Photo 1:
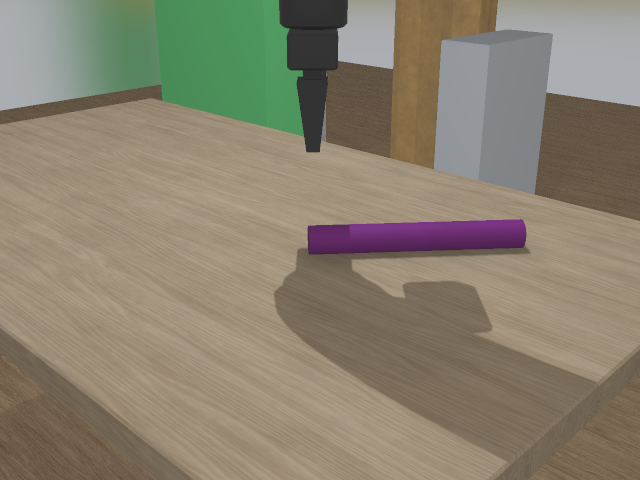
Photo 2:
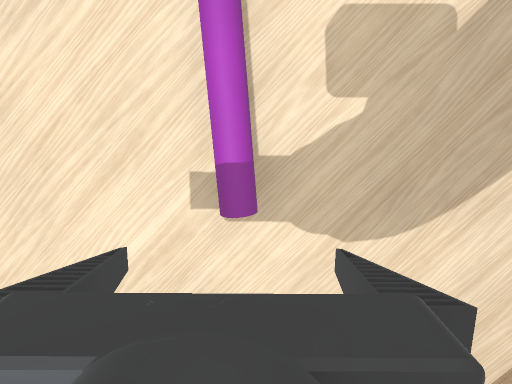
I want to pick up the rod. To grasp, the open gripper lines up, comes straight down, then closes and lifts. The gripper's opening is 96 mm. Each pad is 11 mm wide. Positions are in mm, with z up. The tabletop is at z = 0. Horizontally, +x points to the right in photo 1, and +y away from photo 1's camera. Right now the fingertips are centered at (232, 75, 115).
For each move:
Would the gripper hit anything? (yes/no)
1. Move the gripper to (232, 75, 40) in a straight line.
no
